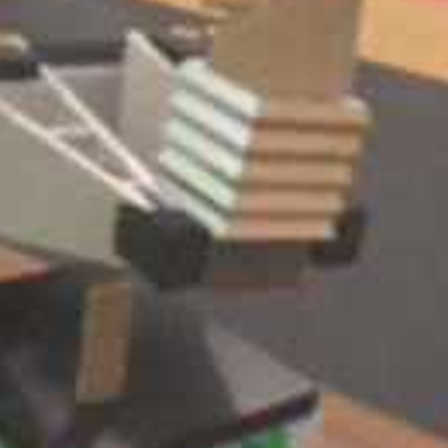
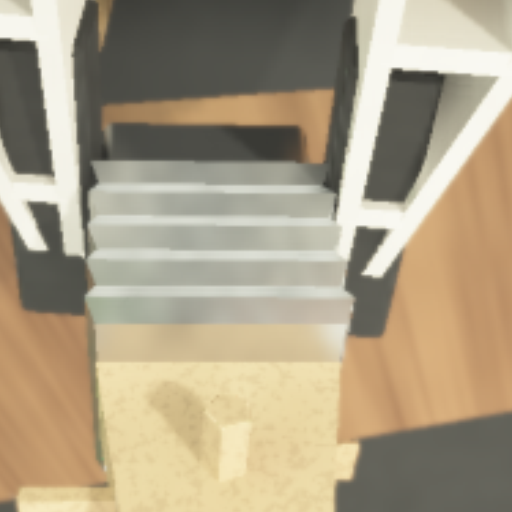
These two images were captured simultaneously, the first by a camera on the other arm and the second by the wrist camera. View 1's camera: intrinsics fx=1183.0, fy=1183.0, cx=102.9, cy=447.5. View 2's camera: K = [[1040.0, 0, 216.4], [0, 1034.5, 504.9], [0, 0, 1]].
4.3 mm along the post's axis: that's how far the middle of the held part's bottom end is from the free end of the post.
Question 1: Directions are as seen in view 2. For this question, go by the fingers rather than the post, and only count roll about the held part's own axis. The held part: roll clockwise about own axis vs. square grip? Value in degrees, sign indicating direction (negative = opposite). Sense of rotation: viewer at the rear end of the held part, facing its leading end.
0

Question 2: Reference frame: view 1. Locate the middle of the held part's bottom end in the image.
[225, 272]

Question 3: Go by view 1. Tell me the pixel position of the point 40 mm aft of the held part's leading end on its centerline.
[292, 22]

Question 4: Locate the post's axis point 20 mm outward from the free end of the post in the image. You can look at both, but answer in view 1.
[124, 169]

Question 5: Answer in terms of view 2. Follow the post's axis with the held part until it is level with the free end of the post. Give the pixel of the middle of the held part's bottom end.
[205, 162]

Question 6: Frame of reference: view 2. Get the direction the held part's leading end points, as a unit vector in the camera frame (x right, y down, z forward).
[-0.05, -0.80, 0.59]

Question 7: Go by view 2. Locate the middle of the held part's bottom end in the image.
[202, 186]

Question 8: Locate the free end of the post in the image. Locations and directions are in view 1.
[111, 286]

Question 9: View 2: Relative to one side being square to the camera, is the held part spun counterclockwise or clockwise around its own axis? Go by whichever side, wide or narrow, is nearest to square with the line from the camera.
clockwise

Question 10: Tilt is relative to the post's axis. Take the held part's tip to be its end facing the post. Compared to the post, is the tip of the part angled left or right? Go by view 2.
Left.

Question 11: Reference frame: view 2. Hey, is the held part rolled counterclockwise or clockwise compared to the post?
clockwise

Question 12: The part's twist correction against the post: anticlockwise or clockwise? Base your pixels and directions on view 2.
The twist correction is anticlockwise.

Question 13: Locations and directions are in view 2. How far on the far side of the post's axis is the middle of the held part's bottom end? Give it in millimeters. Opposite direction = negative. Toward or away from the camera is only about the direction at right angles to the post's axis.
5.8

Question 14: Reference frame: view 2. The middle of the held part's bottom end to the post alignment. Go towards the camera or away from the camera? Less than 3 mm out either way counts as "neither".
towards

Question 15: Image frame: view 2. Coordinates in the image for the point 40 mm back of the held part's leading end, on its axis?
[220, 483]

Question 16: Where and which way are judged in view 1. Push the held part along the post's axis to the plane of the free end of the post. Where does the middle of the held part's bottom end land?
[221, 296]

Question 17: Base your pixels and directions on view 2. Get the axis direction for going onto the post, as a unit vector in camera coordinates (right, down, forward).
[0.06, -0.79, 0.61]

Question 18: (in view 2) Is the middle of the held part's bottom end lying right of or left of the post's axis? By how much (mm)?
right, 17.3 mm

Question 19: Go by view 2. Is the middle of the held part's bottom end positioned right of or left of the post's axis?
right

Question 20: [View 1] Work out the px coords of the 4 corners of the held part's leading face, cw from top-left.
[149, 254], [248, 253], [300, 291], [198, 294]

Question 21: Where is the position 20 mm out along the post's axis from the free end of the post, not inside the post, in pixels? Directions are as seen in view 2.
[18, 193]

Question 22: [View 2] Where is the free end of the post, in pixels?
[52, 74]

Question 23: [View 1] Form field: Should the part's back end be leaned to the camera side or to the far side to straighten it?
The back end should be leaned 3° to the camera side.

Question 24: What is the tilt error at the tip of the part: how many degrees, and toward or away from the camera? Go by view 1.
3° toward the camera
